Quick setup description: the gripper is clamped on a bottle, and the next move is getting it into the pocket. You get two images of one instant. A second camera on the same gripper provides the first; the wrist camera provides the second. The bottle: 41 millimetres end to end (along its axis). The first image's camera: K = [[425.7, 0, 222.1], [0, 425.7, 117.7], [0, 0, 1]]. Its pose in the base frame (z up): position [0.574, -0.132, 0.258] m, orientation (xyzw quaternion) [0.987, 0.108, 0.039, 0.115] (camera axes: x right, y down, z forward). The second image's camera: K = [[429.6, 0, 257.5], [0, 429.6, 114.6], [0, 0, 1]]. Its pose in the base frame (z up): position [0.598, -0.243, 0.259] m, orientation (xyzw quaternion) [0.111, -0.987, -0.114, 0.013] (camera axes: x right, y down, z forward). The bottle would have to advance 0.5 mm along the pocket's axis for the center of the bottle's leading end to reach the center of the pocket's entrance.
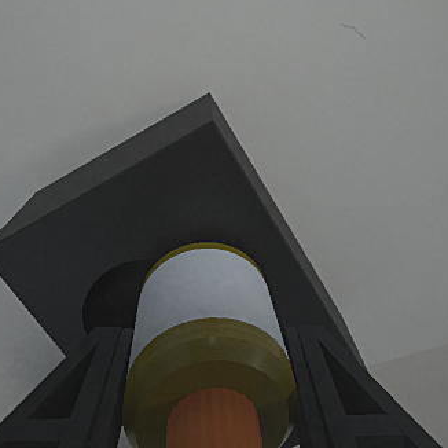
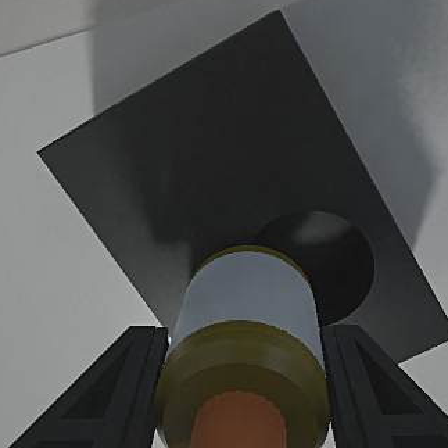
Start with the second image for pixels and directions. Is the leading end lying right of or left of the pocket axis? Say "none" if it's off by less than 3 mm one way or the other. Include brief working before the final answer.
Leading end at (250, 297), pocket at (308, 271)
Gap along the axis ≈ 0.5 mm
Pushed straight in, it lands at (250, 295)
Its miss has a component of 59.6 px left
Scale that way ≈ 4.83 px/mm
Offset = 59.6 / 4.83 = 12.3 mm
=> left
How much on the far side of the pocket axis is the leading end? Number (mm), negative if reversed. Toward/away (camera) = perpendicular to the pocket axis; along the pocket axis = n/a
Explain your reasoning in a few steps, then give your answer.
The second image: leading end at (250, 297), pocket at (308, 271)
The first image: leading end at (204, 293), pocket at (147, 316)
Let g be the gap along the axis, d the offset away from the second image's camera, and s the offset to the right in the second image
s ≈ -12.3 mm
In the second image it looks 2.9 mm out along the axis: 0.55 g + 0.83 d + 0.1 s = 2.9
In the first image it looks -5.7 mm out along the axis: 0.63 g - 0.75 d + 0.21 s = -5.7
Solving: g = 0.5 mm, d = 4.6 mm
=> 4.6
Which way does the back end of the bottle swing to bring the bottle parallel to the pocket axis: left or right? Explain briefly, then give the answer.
Leading end at (250, 297)
30 mm back along its center line: (239, 434)
If it were straight, that would be at (246, 435)
The difference has a component of 7.3 px left
At about 7.18 px/mm, that's 7.3 / 7.18 = 1.0 mm
Its back end leans asin(1.0 / 30) = 2° that way, so its leading end points right
=> right
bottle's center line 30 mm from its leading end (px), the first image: (213, 429)
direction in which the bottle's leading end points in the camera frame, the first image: [-0.09, -0.24, 0.97]
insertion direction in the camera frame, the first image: [-0.05, -0.23, 0.97]
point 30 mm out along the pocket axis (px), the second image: (333, 398)
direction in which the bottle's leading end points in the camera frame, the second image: [0.03, -0.22, 0.97]
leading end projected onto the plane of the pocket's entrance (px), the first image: (203, 291)
